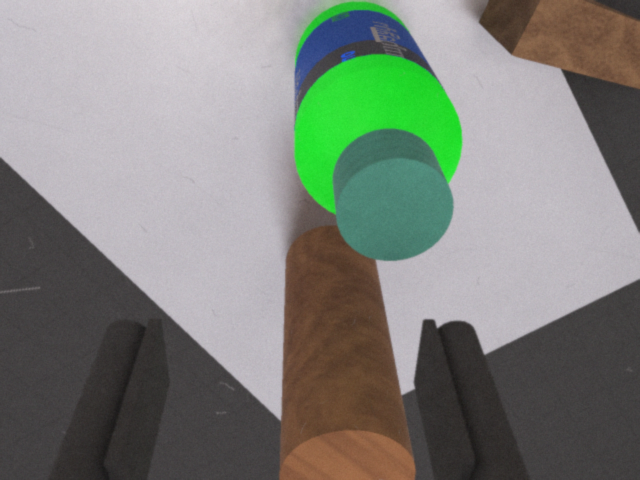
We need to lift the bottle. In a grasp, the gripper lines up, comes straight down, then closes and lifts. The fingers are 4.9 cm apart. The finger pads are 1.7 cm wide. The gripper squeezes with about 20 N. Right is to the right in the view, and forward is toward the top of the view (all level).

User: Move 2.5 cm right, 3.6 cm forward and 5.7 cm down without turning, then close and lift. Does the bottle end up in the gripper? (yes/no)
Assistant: no

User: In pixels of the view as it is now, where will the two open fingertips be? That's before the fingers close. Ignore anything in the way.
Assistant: (292, 73) and (493, 77)

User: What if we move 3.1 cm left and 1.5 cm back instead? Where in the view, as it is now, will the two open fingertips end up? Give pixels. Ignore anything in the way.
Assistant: (22, 409) and (262, 408)

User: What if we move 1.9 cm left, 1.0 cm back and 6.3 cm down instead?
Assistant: (142, 227) and (313, 229)

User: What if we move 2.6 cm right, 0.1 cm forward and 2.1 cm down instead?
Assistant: (299, 283) and (516, 284)
